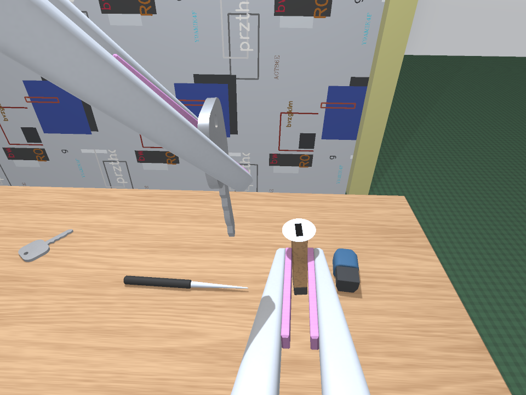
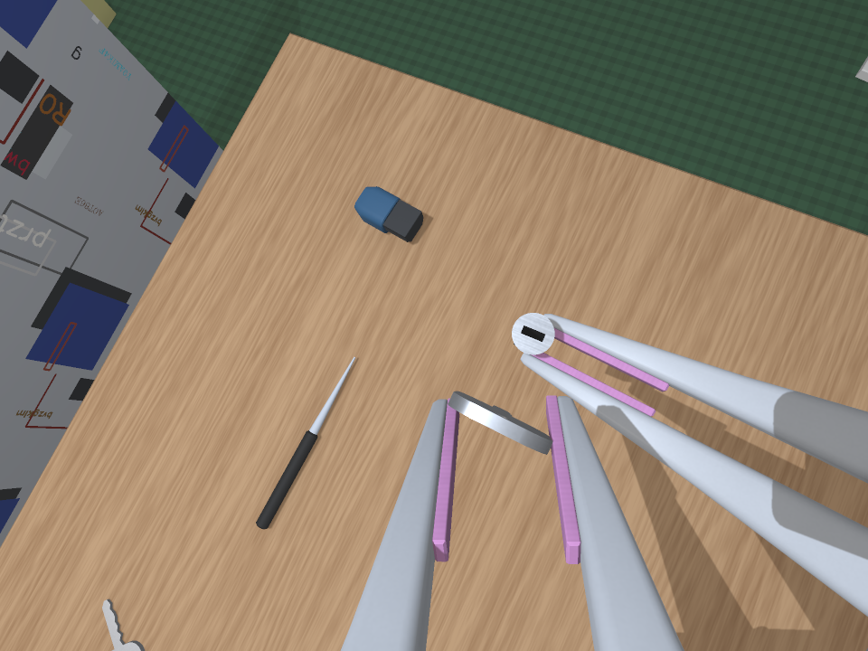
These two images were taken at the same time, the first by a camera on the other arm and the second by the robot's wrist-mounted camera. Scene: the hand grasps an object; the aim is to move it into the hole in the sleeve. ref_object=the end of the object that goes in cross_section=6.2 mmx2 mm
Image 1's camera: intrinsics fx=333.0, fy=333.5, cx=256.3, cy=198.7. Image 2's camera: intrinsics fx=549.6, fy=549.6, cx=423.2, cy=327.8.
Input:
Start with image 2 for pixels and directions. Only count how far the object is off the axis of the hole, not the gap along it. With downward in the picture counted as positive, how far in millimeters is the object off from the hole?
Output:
+22.5 mm

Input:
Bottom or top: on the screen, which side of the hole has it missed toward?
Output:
bottom

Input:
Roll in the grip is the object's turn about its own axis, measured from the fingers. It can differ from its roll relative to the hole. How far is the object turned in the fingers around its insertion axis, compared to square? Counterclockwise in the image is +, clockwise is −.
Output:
-28°

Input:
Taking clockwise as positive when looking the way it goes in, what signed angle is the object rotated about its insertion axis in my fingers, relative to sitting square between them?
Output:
28°

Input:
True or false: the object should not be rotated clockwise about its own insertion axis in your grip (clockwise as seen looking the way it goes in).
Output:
True

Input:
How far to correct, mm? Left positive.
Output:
-9.1 mm
